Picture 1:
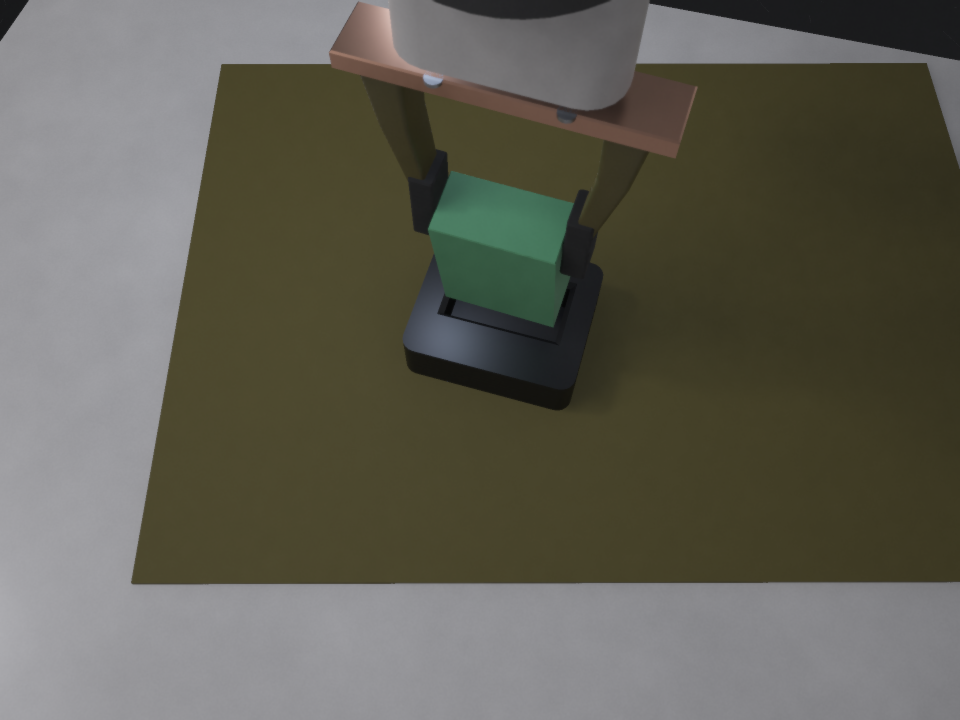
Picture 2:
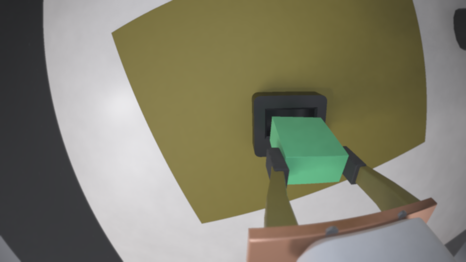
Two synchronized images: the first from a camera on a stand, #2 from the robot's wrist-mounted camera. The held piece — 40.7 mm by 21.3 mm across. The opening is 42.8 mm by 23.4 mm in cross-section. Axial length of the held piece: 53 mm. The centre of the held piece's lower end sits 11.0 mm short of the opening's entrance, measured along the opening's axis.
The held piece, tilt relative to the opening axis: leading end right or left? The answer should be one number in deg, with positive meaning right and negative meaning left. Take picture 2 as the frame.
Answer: 1.2

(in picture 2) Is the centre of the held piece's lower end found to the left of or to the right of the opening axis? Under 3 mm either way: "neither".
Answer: neither

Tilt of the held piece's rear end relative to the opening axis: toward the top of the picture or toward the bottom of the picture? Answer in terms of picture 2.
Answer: down

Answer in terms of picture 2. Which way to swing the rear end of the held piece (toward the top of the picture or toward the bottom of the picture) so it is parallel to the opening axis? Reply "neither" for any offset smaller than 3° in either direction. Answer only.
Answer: up

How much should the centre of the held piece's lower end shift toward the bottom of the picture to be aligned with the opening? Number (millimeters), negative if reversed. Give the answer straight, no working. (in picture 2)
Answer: -1.1

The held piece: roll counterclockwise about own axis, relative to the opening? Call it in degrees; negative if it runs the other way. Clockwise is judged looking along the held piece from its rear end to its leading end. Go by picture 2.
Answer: -2.7

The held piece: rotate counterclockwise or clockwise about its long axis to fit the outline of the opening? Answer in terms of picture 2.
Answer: counterclockwise
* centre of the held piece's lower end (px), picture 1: (508, 285)
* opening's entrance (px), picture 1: (507, 298)
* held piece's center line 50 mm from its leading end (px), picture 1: (502, 220)
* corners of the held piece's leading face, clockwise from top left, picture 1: (465, 245), (571, 275), (553, 327), (445, 296)
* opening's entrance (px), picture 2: (291, 123)
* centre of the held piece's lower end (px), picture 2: (295, 128)
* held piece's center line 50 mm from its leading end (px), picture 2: (313, 167)
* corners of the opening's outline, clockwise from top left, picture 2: (267, 110), (315, 109), (313, 134), (267, 137)
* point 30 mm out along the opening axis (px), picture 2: (302, 136)
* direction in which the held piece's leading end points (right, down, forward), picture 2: [0.02, -0.49, 0.87]
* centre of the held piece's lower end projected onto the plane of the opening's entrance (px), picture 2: (291, 124)
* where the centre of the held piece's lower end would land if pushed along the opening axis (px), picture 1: (507, 301)
